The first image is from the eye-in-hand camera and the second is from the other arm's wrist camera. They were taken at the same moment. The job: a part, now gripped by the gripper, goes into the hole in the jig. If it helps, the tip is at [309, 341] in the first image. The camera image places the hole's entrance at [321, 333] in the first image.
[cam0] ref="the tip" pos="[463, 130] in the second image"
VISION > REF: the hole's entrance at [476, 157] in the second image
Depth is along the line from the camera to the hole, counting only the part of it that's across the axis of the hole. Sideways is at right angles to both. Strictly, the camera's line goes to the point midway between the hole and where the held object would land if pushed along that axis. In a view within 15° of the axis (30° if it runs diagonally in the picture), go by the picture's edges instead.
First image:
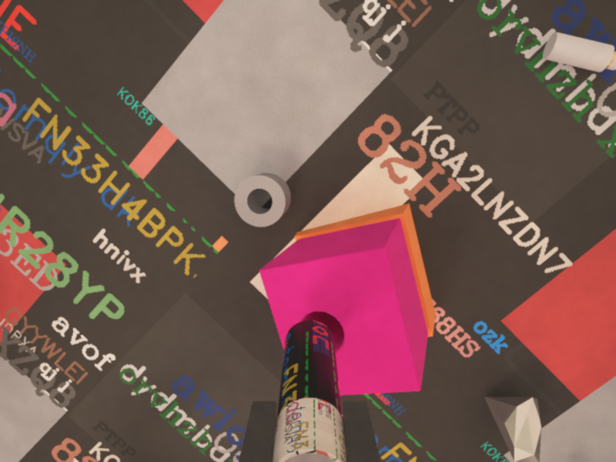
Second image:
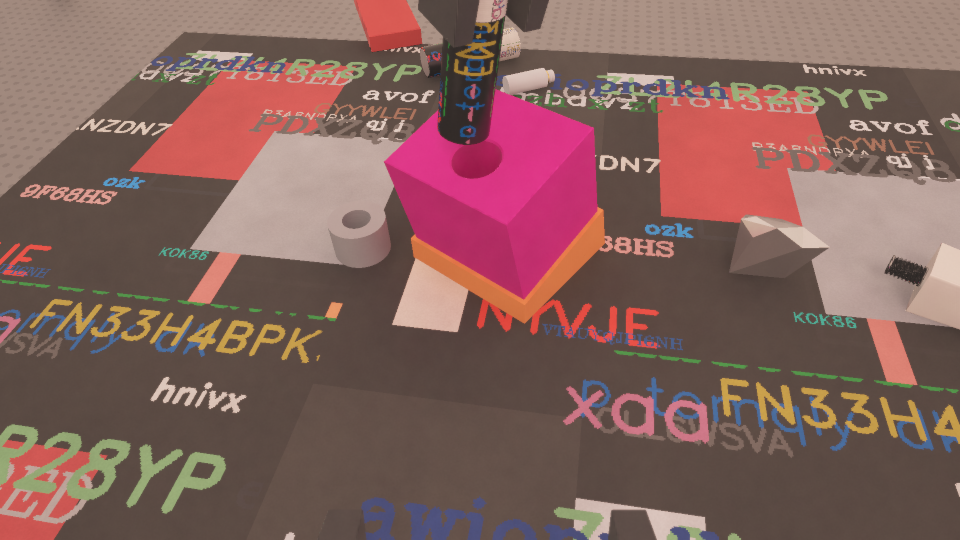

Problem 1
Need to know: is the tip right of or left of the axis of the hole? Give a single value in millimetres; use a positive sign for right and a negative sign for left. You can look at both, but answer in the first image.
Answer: -2.3
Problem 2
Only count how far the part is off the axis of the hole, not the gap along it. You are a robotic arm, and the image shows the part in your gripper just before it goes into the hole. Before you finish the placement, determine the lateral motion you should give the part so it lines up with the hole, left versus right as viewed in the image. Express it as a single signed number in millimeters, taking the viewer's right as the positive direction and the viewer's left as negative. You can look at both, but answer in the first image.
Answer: +2.3 mm
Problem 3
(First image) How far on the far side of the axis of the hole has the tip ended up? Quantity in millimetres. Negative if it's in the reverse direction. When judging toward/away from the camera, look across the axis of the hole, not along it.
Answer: -2.5
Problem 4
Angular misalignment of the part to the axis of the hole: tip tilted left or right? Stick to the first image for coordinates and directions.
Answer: Left
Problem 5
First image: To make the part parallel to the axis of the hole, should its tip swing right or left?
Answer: Right
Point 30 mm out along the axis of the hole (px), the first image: [298, 369]
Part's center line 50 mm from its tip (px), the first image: [309, 427]
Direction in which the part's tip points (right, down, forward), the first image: [0.00, -0.31, 0.95]
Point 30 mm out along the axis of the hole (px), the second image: [461, 101]
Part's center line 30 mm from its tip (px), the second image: [470, 60]
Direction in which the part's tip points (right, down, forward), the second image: [-0.11, 0.69, 0.72]
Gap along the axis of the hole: 13.9 mm
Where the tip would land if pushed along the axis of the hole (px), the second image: [470, 154]
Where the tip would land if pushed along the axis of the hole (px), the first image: [319, 326]
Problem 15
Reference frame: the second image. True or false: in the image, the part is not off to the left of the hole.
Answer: False
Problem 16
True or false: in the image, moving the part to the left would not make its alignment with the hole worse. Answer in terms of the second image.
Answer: False
